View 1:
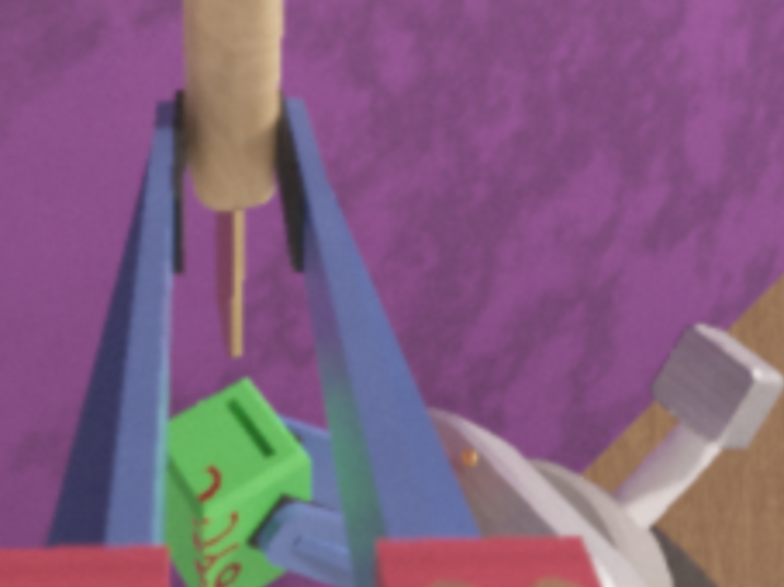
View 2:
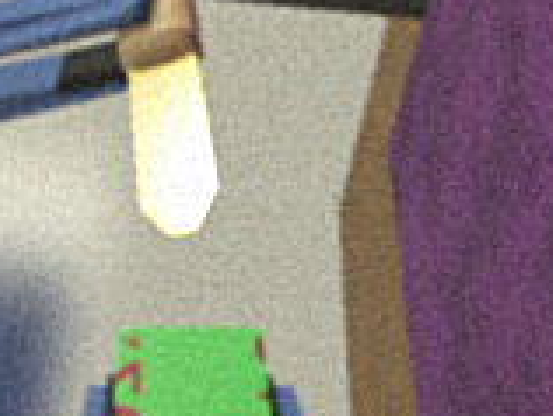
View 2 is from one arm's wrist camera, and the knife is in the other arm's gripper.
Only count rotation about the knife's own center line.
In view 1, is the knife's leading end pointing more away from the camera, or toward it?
Away

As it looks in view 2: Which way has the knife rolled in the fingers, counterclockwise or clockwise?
Clockwise

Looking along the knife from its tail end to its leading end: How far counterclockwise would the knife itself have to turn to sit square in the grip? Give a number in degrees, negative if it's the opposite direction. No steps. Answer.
-12
